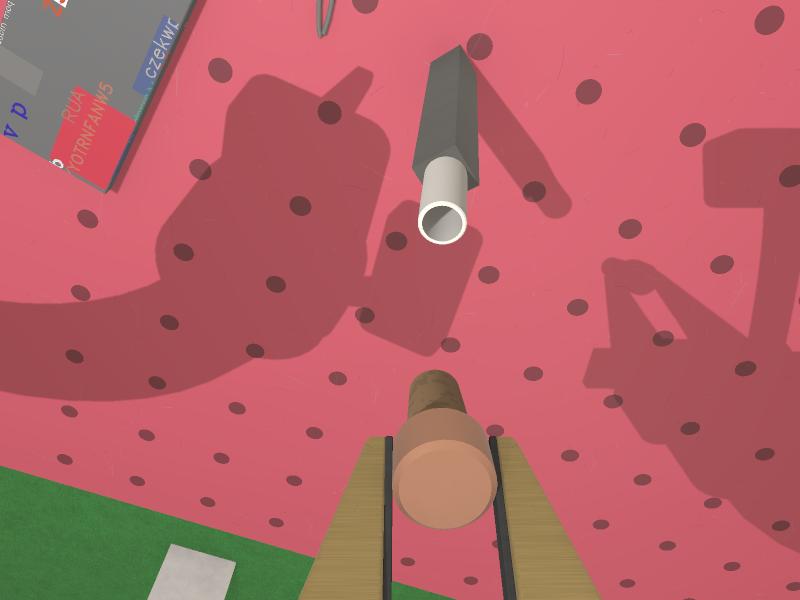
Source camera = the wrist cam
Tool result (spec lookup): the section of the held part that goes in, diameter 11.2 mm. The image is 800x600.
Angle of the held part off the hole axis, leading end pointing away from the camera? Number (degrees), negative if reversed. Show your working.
Leading end at [434, 392]
30 mm back along its center line: [444, 485]
If it were straight, that would be at [425, 527]
The difference has a component of 35.7 px closer to the camera
At about 4.22 px/mm, that's 35.7 / 4.22 = 8.5 mm
Its back end leans asin(8.5 / 30) = 16° that way, so its leading end points farther from the camera
So: +16

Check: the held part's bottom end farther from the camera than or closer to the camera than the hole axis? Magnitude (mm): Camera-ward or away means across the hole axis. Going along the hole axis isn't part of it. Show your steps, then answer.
Leading end at [434, 392], hole at [442, 223]
Gap along the axis ≈ 73.9 mm
Pushed straight in, it lands at [446, 212]
Its miss has a component of 11.4 px closer to the camera
Scale that way ≈ 3.12 px/mm
Offset = 11.4 / 3.12 = 3.7 mm
So: closer, 3.7 mm

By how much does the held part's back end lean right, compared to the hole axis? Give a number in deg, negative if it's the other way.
+4
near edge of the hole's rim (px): [443, 205]
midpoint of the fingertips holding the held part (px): [440, 442]
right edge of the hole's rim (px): [462, 225]
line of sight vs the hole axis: 29 degrees
